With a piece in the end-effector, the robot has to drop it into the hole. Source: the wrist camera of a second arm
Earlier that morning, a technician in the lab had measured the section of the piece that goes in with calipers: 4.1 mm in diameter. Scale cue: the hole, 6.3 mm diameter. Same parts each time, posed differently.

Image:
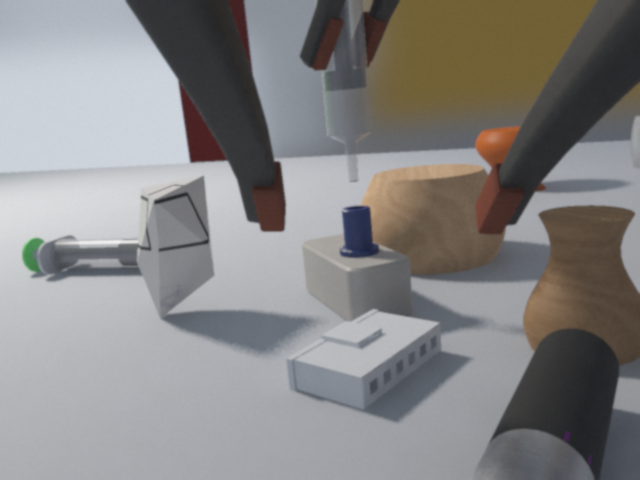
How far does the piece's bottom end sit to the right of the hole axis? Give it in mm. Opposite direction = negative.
0.0
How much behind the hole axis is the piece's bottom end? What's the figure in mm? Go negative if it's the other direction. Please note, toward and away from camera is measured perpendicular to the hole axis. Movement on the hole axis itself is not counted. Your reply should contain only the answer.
0.0
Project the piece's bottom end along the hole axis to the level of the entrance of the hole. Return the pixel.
(355, 207)

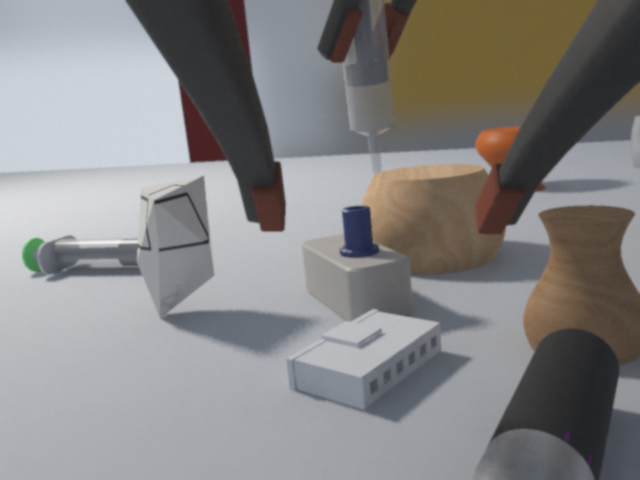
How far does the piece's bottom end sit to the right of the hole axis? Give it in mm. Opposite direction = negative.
8.4
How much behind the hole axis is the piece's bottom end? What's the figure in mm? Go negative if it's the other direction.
5.3
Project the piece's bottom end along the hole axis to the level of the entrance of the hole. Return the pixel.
(379, 203)

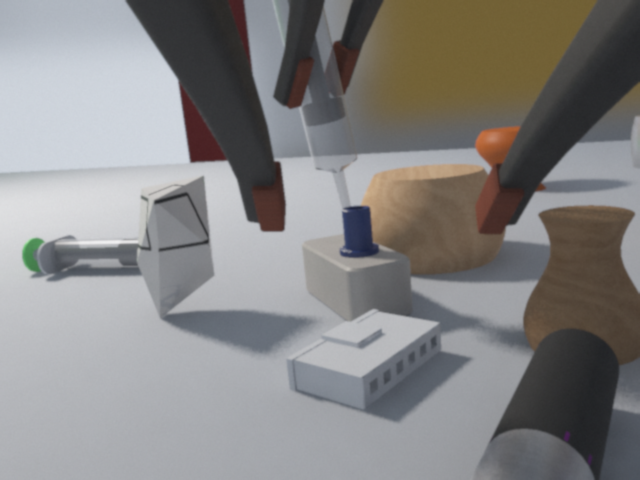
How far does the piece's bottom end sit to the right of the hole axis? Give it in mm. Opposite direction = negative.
-3.3
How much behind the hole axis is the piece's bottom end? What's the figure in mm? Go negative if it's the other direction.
0.9
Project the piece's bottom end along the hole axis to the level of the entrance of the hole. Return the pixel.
(346, 208)
